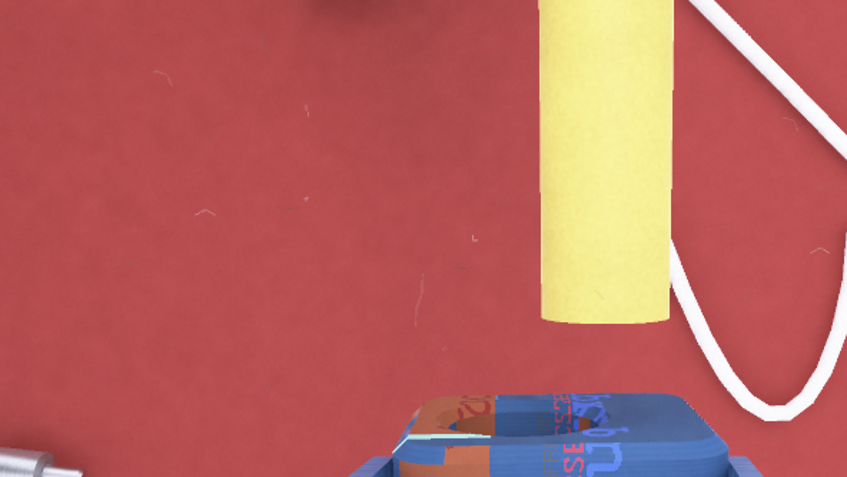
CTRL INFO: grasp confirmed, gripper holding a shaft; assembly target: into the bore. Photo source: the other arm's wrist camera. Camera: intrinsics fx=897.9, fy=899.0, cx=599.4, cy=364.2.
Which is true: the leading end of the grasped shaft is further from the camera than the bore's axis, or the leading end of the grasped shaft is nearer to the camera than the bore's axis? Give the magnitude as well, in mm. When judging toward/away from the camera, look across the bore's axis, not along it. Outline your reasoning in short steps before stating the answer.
Tip at (605, 316), bore at (523, 416)
Gap along the axis ≈ 14.5 mm
Pushed straight in, it lands at (605, 424)
Its miss has a component of 9.1 px nearer to the camera
Scale that way ≈ 1.59 px/mm
Offset = 9.1 / 1.59 = 5.7 mm
Answer: 5.7 mm nearer
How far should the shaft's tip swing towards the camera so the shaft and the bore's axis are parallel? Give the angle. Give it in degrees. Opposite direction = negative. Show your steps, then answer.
If it were straight, the shaft would be seen about 84° from end-on
It's seen about 84° from end-on
Its tail end leans 84 - 84 = 0°
Answer: 0
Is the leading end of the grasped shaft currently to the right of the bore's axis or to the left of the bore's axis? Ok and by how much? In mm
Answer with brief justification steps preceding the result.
Tip at (605, 316), bore at (523, 416)
Gap along the axis ≈ 14.5 mm
Pushed straight in, it lands at (605, 424)
Its miss has a component of 81.1 px to the right
Scale that way ≈ 7.3 px/mm
Offset = 81.1 / 7.3 = 11.1 mm
Answer: 11.1 mm right
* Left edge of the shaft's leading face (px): (541, 317)
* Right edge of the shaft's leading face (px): (668, 316)
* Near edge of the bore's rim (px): (520, 433)
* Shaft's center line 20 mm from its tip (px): (605, 161)
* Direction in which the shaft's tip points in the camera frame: [0.00, 0.99, 0.16]
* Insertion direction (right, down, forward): [0.00, 0.99, 0.16]
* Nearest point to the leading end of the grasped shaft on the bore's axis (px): (522, 312)
